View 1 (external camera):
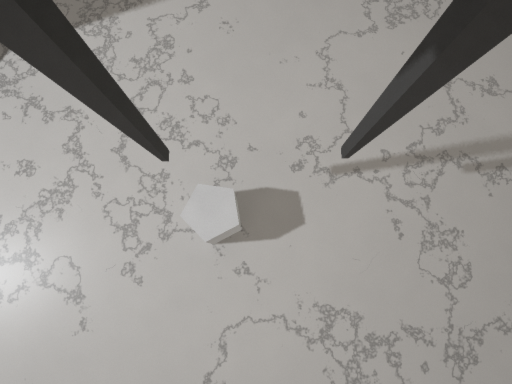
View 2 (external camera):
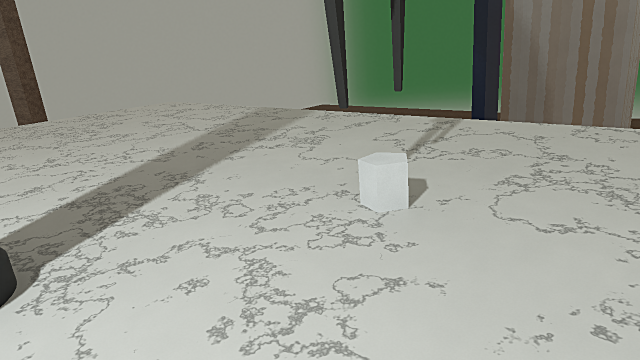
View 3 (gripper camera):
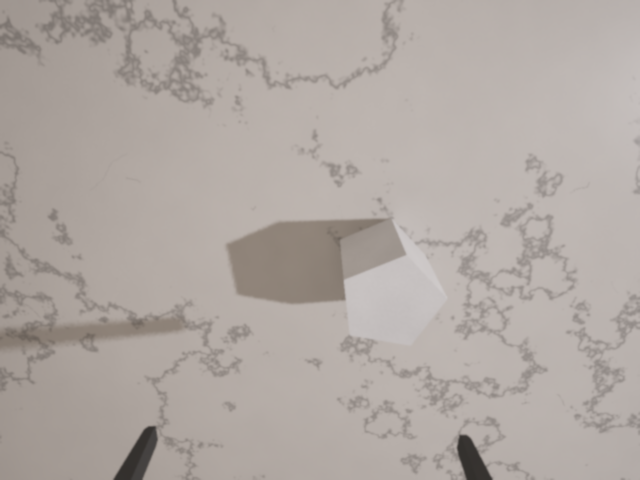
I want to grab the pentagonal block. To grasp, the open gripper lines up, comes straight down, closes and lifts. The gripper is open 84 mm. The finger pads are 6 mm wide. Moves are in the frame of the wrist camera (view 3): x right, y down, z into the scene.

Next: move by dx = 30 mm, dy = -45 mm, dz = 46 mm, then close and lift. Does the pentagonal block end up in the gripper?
Yes
